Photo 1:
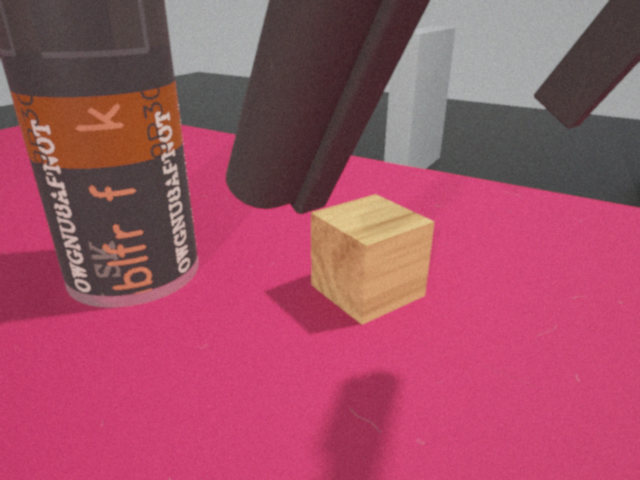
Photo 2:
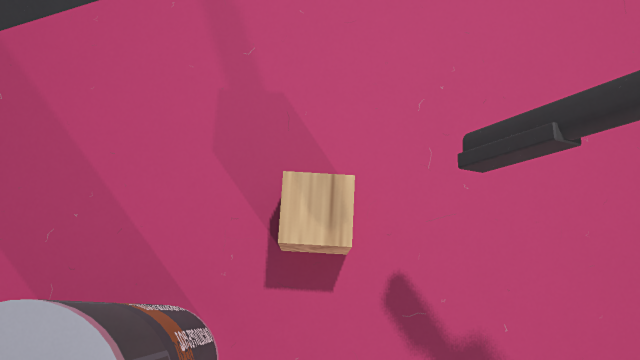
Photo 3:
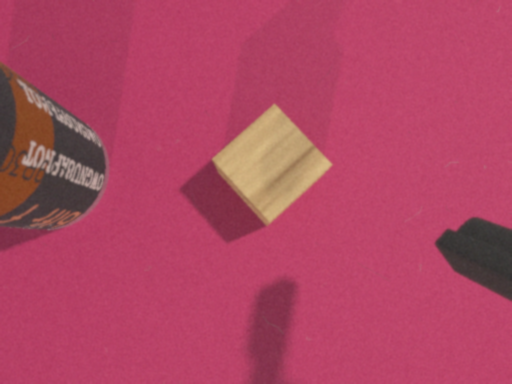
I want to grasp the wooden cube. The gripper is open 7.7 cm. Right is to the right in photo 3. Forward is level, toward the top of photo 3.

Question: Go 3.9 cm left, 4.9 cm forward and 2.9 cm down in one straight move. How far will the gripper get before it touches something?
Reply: All the way
